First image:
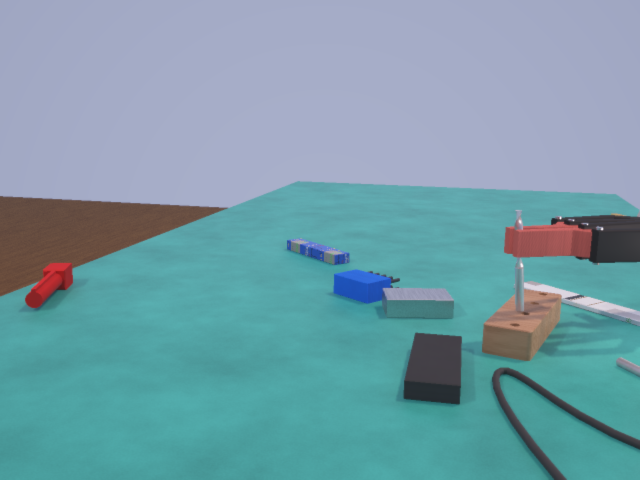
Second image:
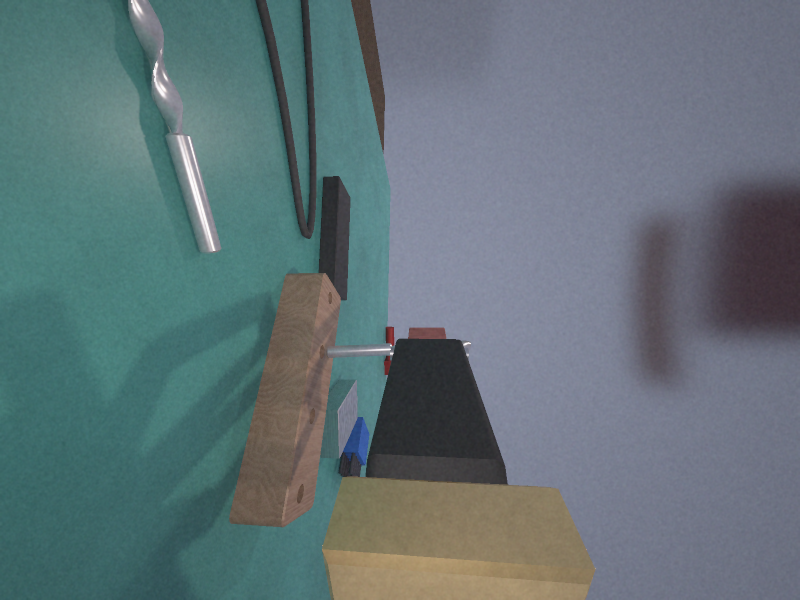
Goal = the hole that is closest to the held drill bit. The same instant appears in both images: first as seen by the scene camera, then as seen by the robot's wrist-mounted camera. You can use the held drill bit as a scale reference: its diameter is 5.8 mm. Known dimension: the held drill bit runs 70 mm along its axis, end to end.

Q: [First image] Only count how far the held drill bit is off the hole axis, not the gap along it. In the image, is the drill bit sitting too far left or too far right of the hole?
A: Left

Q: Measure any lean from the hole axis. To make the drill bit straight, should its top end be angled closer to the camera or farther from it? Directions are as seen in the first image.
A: It should be angled farther from the camera.

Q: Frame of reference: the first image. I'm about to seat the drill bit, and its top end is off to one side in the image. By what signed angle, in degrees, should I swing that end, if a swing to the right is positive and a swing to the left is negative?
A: 5°

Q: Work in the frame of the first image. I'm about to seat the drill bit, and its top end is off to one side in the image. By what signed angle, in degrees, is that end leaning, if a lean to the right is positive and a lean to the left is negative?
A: -5°
